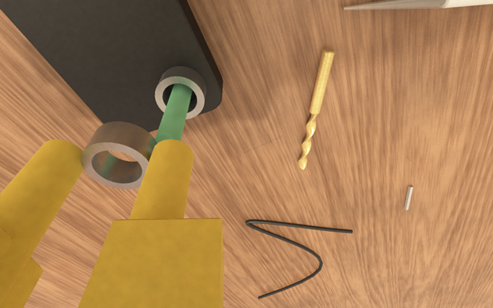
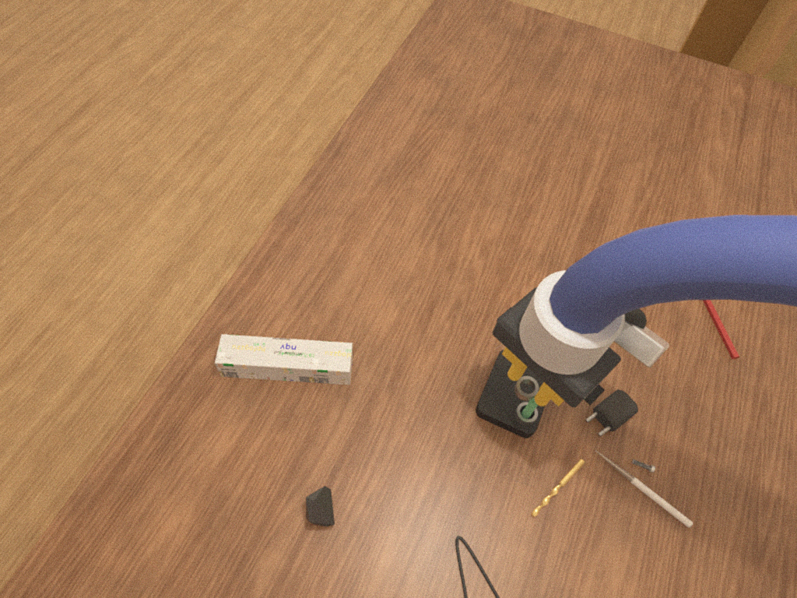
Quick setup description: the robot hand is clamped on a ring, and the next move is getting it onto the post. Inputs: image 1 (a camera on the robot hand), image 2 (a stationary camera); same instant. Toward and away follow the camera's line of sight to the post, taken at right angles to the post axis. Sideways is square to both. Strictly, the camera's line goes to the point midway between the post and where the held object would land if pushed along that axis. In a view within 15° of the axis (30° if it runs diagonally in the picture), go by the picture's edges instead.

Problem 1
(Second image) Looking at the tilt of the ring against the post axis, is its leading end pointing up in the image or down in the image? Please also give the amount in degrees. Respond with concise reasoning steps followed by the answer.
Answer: Leading end at [525, 390]
10 mm back along its center line: [527, 386]
If it were straight, that would be at [527, 386]
The difference has a component of 0.1 px down in the image
At about 0.93 px/mm, that's 0.1 / 0.93 = 0.1 mm
Its back end leans asin(0.1 / 10) = 1° that way, so its leading end points up in the image
Answer: Up, 1 degree
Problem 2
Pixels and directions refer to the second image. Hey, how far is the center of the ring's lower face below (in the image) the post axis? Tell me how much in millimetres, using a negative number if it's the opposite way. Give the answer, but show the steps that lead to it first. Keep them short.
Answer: Leading end at [525, 390], post at [535, 400]
Gap along the axis ≈ 0.5 mm
Pushed straight on, it lands at [525, 390]
Its miss has a component of 9.5 px up in the image
Scale that way ≈ 0.93 px/mm
Offset = 9.5 / 0.93 = 10.2 mm
Answer: -10.2
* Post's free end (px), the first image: [166, 145]
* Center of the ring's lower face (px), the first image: [127, 145]
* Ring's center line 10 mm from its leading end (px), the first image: [118, 165]
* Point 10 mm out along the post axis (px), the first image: [161, 163]
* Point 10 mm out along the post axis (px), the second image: [538, 396]
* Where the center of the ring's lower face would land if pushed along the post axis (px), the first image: [127, 145]
